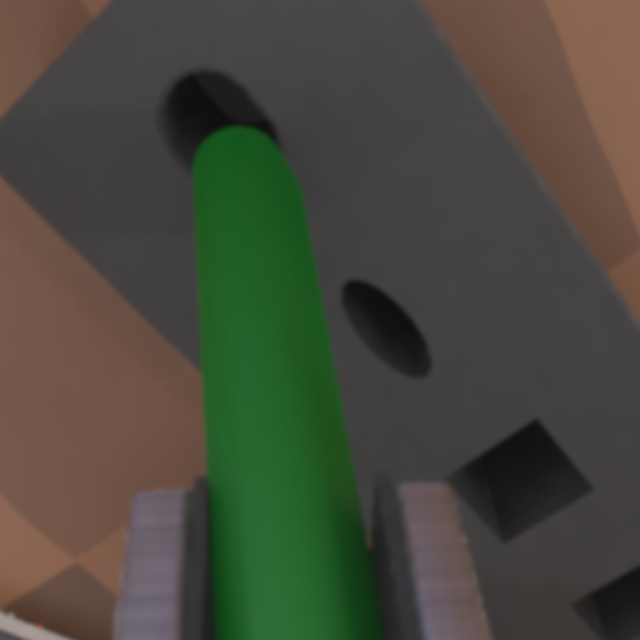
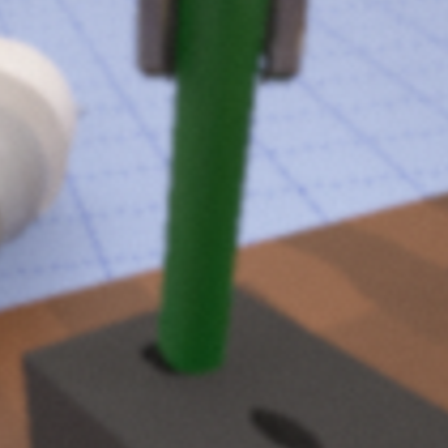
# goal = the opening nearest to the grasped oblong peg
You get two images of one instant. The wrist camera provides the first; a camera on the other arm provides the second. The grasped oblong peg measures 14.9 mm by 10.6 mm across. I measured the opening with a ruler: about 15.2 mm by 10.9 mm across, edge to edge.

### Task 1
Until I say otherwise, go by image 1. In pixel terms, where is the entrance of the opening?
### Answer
(220, 137)

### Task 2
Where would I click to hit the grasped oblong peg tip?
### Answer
(248, 185)

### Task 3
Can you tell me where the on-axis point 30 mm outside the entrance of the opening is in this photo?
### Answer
(197, 225)

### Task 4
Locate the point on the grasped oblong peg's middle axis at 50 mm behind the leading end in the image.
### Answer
(283, 480)

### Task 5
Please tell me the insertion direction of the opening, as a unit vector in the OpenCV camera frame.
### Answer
[0.00, -0.61, 0.79]

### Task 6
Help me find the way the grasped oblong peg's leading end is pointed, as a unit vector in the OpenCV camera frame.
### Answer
[-0.10, -0.75, 0.66]

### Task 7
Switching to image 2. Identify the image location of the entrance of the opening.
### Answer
(175, 354)

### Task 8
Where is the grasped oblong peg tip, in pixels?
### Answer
(191, 348)

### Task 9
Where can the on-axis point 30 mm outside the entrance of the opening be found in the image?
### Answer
(172, 207)

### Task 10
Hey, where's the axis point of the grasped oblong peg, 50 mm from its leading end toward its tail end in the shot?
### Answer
(213, 104)

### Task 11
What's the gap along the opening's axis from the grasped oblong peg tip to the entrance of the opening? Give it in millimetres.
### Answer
4.0 mm

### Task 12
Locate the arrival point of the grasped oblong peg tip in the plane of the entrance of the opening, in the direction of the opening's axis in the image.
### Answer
(191, 367)

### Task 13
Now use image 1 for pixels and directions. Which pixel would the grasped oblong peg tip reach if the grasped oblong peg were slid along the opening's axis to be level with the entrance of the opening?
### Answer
(250, 175)

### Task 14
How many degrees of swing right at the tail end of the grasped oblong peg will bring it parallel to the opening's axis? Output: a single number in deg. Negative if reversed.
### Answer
-8

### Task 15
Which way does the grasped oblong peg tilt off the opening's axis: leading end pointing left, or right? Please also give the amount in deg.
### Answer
left, 8°

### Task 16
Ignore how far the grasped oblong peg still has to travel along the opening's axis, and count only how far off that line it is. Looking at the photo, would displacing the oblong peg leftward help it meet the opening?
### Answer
Yes

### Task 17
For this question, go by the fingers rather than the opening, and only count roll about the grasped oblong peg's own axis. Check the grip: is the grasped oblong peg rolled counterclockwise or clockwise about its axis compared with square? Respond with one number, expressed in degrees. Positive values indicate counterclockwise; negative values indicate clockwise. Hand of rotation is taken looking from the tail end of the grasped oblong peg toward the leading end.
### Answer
30

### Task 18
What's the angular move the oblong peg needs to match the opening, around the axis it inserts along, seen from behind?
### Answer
10 degrees counterclockwise

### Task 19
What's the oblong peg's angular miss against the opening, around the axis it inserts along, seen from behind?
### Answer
10 degrees clockwise

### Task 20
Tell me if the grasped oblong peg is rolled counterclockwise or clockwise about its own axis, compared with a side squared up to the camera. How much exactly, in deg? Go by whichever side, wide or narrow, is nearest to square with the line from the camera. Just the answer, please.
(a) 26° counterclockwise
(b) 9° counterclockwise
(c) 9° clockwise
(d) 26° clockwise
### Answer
a

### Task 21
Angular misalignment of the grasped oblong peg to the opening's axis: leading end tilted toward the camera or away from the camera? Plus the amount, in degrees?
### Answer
toward, 9°

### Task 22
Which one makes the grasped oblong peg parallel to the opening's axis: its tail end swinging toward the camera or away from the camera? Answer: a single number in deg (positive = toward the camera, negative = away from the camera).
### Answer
9

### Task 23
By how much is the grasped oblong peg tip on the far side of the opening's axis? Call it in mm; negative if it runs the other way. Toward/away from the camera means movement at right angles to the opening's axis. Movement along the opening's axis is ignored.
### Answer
3.4

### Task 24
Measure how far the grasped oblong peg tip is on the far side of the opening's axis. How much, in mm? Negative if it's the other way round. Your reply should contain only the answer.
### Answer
3.4

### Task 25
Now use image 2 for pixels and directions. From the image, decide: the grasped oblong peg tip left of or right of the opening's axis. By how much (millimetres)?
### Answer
right, 2.8 mm

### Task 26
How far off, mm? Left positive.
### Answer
-2.8 mm
